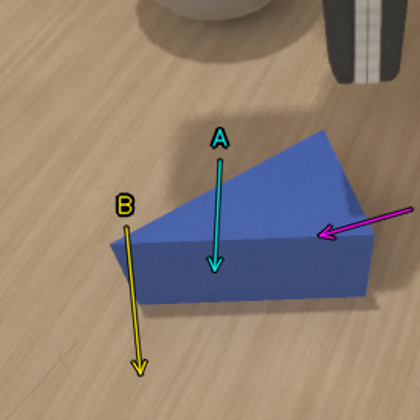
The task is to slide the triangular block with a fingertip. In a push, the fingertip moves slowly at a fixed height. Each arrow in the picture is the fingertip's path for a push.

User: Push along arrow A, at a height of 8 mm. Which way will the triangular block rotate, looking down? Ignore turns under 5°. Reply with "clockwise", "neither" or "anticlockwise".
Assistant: anticlockwise
